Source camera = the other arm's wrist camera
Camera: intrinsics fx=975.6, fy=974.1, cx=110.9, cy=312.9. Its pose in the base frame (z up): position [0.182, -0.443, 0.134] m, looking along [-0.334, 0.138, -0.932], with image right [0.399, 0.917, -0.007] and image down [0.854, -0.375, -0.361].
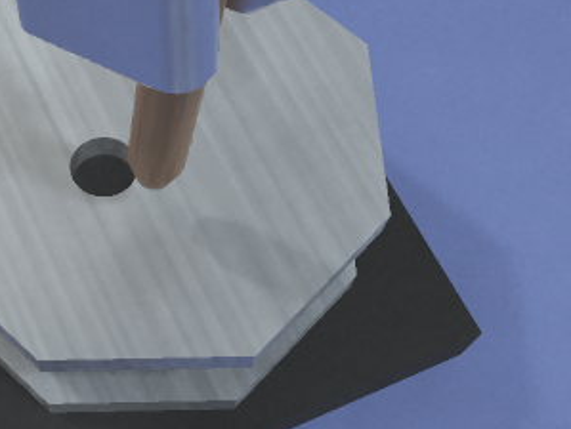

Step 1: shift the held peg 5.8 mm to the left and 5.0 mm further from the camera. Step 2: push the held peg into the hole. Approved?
Not yet. Tilt the held peg's top 3 deg to the left and 2 deg further from the camera, pivoting on its lower end. Then make that move, and guide it straight in.

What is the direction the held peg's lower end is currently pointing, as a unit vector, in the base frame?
[-0.06, -0.03, -1.00]

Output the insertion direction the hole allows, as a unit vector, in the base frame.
[0.00, 0.00, -1.00]

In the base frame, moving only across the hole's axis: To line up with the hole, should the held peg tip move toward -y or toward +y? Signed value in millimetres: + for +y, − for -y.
-3.2

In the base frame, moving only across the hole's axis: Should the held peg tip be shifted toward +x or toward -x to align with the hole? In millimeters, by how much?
7.0 mm -x
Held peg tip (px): [154, 172]
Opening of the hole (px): [103, 166]
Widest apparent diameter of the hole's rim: 68 px
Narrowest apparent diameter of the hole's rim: 59 px
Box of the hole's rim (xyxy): [69, 137, 137, 196]
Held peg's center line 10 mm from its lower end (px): [162, 127]
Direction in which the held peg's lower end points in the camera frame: [-0.05, 0.32, 0.95]
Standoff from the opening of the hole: 7.6 mm
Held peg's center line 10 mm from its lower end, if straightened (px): [157, 124]
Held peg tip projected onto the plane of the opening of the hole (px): [151, 204]
